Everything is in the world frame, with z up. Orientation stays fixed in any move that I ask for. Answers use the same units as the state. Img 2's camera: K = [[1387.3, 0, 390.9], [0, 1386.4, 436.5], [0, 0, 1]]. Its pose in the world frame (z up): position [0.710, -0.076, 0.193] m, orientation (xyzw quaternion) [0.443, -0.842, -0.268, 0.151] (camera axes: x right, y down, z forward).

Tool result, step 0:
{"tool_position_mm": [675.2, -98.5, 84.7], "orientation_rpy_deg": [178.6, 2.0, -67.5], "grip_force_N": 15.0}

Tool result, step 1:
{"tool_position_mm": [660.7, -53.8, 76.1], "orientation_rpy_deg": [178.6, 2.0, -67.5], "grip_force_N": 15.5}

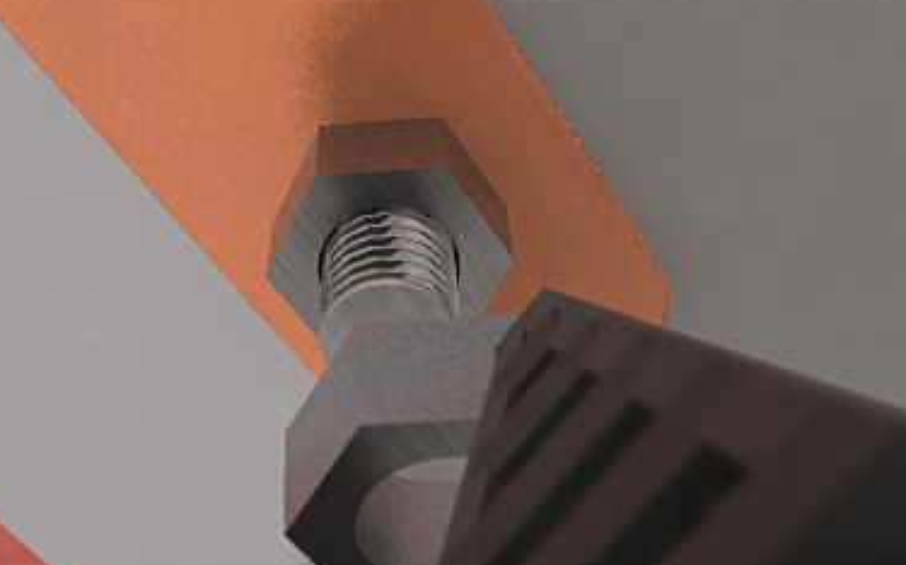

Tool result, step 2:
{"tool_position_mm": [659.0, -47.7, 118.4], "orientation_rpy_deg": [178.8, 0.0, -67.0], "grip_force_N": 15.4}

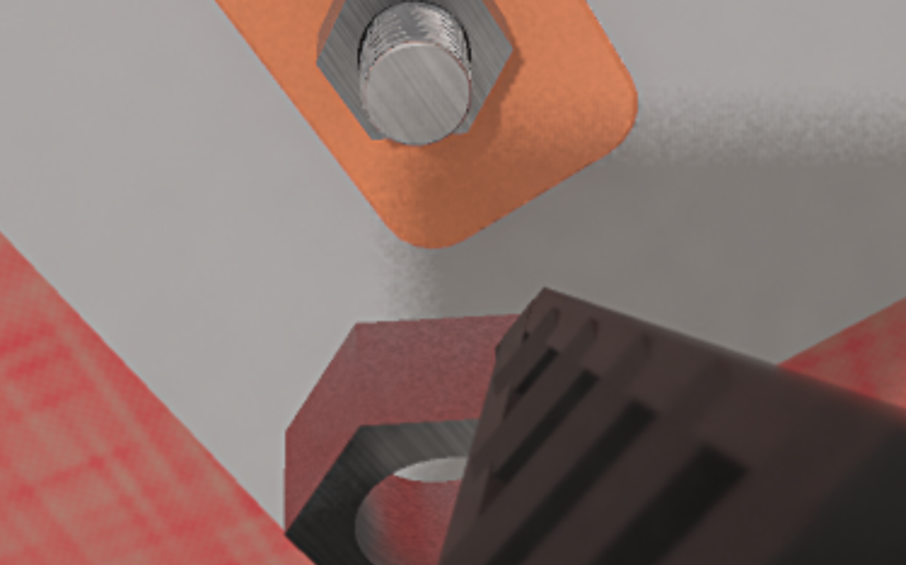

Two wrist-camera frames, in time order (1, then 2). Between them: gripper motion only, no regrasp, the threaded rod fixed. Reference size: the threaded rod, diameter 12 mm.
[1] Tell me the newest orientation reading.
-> [178.8, 0.0, -67.0]
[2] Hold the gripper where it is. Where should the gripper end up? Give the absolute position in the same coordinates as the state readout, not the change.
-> [659.0, -47.7, 118.4]
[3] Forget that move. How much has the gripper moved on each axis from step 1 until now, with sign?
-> [-1.7, 6.1, 42.3]
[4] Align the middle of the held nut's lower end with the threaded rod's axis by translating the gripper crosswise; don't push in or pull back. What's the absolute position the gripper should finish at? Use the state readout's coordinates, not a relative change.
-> [659.4, -48.3, 118.4]
